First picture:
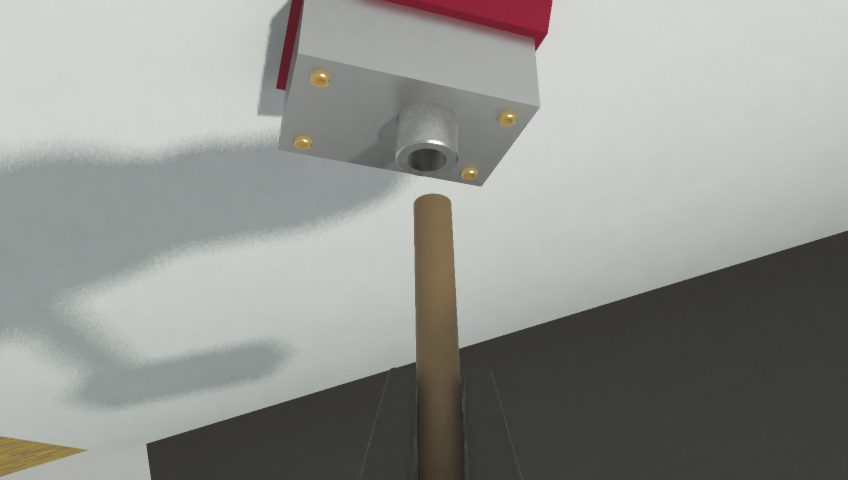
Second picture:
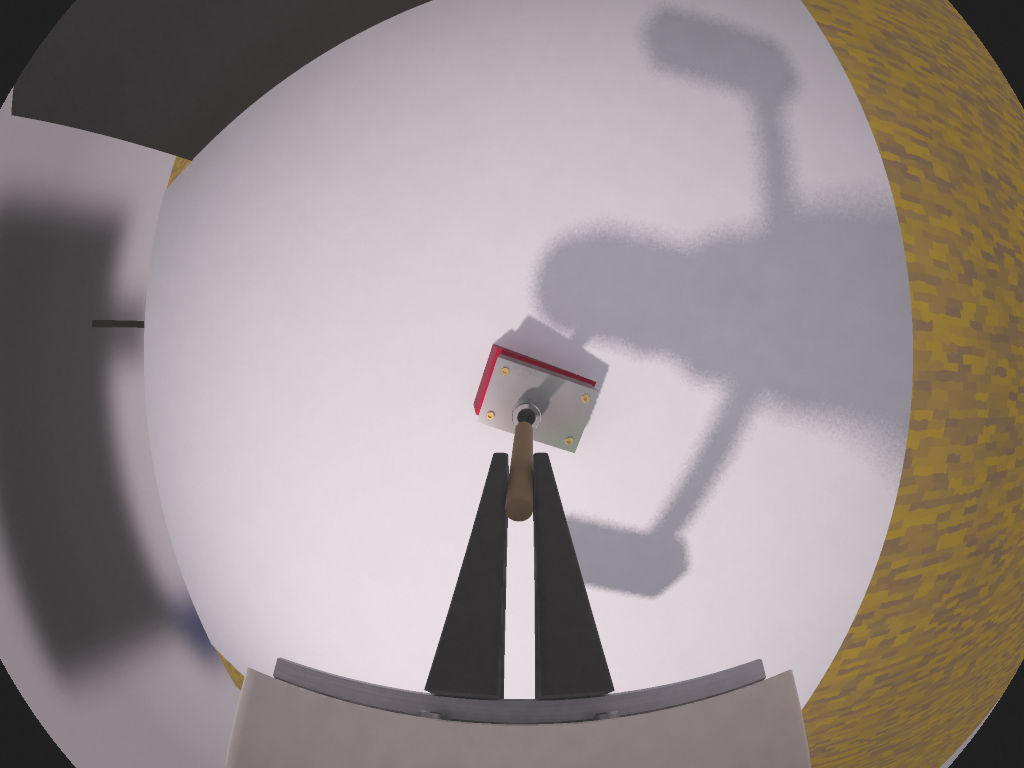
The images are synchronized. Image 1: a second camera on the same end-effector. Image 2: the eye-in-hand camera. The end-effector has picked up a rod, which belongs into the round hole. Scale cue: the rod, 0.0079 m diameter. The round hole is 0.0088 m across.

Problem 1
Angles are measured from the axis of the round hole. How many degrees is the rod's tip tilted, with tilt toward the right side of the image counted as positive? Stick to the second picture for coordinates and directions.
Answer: 2°

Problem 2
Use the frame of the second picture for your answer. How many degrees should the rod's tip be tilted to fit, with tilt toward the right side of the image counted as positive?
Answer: -2°

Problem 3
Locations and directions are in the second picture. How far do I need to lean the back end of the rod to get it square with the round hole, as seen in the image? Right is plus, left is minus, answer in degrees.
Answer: 2°

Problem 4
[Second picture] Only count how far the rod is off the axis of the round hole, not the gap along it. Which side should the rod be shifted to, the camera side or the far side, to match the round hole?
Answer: The camera side, 2.2 mm.

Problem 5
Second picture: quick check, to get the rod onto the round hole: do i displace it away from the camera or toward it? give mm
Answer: toward the camera, 2.2 mm

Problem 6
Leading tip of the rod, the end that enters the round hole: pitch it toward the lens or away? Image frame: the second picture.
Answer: Away

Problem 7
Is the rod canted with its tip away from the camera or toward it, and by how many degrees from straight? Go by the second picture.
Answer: Tip toward the camera, 3°

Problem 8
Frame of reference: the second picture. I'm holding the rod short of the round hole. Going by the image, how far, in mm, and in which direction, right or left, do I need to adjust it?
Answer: 1.4 mm, right
